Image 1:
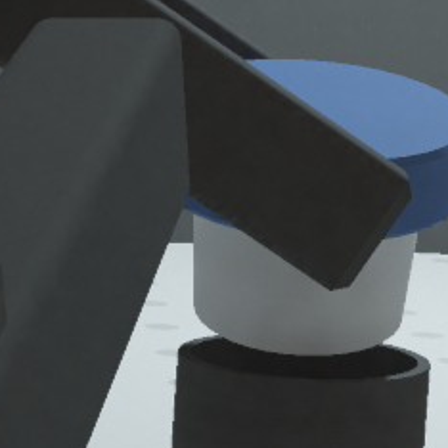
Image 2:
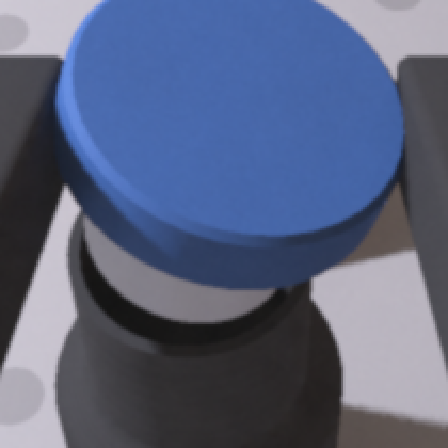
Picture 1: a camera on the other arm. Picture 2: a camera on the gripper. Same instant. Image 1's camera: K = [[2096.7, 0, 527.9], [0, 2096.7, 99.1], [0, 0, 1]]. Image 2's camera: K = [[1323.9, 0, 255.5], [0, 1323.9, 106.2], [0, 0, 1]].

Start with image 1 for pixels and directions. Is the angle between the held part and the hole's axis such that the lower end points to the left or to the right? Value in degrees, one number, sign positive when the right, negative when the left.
-1
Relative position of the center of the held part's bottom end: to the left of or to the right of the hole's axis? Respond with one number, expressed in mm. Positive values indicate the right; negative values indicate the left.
-1.4
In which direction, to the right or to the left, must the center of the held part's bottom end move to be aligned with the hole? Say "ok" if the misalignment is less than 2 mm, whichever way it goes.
ok
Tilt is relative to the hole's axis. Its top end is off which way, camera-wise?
Toward the camera.
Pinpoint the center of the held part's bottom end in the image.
(298, 310)
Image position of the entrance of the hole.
(305, 355)
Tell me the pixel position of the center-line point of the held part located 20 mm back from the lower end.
(310, 178)
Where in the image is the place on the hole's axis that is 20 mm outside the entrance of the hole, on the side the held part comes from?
(315, 216)
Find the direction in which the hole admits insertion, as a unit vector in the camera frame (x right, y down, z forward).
[-0.08, 1.00, 0.06]
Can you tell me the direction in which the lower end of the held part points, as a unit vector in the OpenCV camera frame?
[-0.12, 0.95, 0.31]
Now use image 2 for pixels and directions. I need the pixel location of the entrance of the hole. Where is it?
(190, 247)
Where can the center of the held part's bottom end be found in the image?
(188, 230)
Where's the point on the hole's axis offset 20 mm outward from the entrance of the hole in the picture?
(185, 164)
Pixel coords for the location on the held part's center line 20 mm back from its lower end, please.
(221, 144)
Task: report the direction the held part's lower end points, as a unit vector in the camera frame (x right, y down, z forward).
[-0.25, 0.62, 0.74]
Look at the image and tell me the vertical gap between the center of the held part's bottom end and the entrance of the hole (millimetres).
6.5
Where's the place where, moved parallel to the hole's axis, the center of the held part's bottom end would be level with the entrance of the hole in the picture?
(190, 255)
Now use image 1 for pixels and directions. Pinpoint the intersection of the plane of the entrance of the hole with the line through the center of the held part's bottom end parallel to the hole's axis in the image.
(295, 355)
